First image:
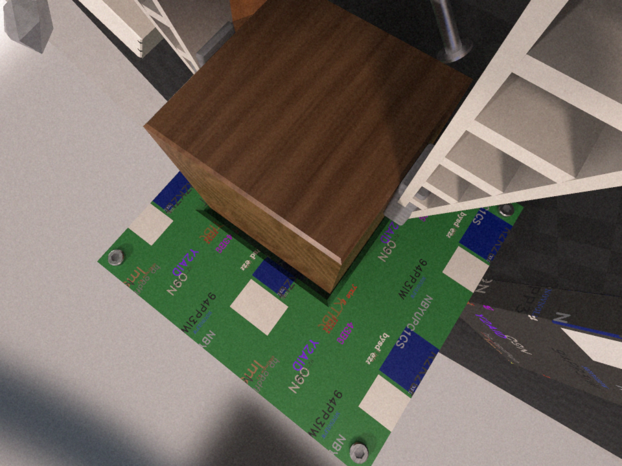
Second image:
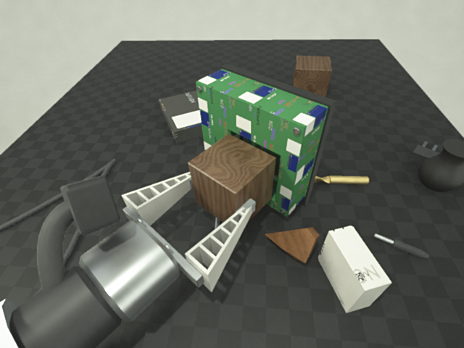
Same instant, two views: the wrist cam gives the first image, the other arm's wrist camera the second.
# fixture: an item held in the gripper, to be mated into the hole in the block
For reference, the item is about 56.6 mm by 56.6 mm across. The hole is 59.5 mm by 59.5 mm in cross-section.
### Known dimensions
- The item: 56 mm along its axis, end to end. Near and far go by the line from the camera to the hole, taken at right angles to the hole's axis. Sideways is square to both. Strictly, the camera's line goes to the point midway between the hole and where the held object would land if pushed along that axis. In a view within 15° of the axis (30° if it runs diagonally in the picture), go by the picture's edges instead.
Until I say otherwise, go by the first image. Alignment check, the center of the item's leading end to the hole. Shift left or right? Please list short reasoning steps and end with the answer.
Leading end at (312, 192), hole at (309, 192)
Gap along the axis ≈ 0.3 mm
Pushed straight in, it lands at (312, 192)
Its miss has a component of 3.2 px right
Scale that way ≈ 2.54 px/mm
Offset = 3.2 / 2.54 = 1.3 mm
Answer: left

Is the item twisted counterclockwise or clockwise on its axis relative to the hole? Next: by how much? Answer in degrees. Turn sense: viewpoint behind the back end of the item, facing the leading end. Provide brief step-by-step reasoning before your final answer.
Across its leading end, its midline runs from (257, 156) to (370, 231)
Matched to the hole, that would run from (257, 156) to (370, 231)
So it's rolled about 0°
Answer: 0°

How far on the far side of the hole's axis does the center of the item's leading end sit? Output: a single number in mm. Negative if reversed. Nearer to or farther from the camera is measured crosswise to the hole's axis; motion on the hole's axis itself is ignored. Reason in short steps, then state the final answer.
The first image: leading end at (312, 192), hole at (309, 192)
The second image: leading end at (251, 166), hole at (252, 166)
Let g be the gap along the axis, d the offset away from the first image's camera, and s the offset to the right in the first image
s ≈ 1.3 mm
In the first image it looks -0.1 mm out along the axis: 0.39 g + 0.92 d - 0.01 s = -0.1
In the second image it looks 0.9 mm out along the axis: 0.82 g + 0.2 d + 0.54 s = 0.9
Solving: g = 0.3 mm, d = -0.2 mm
Answer: -0.2
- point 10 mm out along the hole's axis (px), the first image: (308, 181)
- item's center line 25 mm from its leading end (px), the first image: (311, 162)
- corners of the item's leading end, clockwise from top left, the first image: (297, 109), (408, 178), (329, 290), (213, 207)
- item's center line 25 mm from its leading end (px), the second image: (234, 180)
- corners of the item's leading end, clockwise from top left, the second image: (229, 134), (275, 157), (271, 197), (231, 173)
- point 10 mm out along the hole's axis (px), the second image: (245, 171)
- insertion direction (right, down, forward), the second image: [0.67, -0.55, 0.50]
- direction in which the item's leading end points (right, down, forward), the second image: [0.66, -0.55, 0.51]
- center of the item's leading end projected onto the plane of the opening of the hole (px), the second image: (251, 166)
